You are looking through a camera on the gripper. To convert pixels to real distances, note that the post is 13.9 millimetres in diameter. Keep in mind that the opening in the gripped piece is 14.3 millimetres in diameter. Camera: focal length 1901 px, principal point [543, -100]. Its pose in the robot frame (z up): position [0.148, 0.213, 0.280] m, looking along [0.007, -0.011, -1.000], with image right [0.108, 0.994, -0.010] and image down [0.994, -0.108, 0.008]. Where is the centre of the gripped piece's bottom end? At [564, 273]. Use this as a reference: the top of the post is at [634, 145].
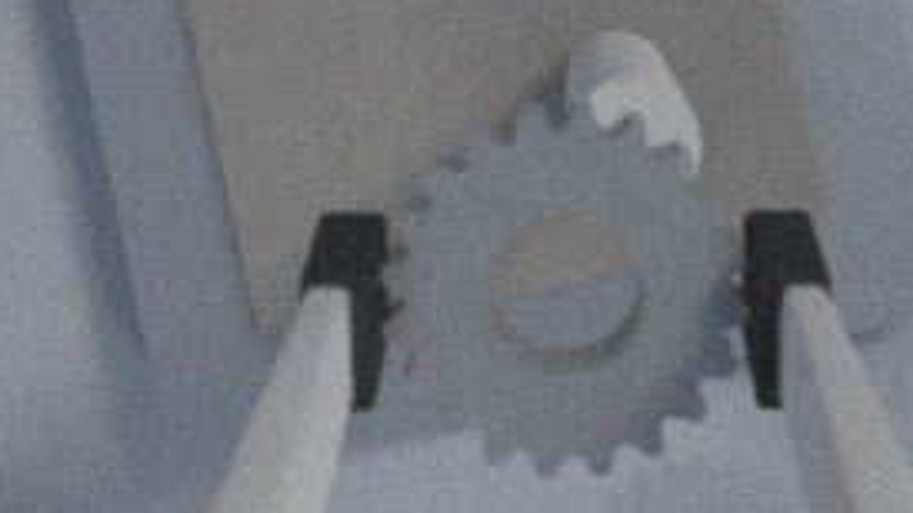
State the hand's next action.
Shift the gripped piece 7.2 mm to the right and 10.1 mm toward the top of the picture. Then guide it straight on.

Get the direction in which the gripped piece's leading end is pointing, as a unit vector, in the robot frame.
[0.00, 0.00, -1.00]

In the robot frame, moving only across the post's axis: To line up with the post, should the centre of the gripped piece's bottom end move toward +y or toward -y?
+y

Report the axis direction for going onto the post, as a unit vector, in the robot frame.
[0.00, 0.00, -1.00]

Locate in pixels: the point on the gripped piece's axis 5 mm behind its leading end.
[564, 284]

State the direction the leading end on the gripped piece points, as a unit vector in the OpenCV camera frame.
[0.01, -0.01, 1.00]

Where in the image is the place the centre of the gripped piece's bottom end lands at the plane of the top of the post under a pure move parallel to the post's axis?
[564, 242]

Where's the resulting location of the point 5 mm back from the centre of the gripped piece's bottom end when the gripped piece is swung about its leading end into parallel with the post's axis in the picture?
[564, 284]

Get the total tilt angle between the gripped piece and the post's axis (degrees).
0°

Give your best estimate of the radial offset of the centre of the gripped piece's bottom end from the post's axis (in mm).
12.4 mm
